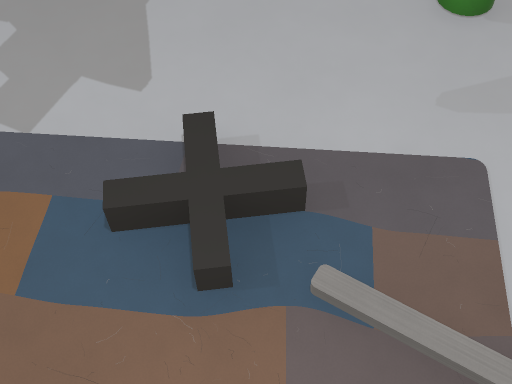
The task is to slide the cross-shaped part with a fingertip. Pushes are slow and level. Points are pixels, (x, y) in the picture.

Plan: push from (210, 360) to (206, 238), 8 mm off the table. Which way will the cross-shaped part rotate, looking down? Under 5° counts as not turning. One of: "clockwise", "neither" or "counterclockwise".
neither
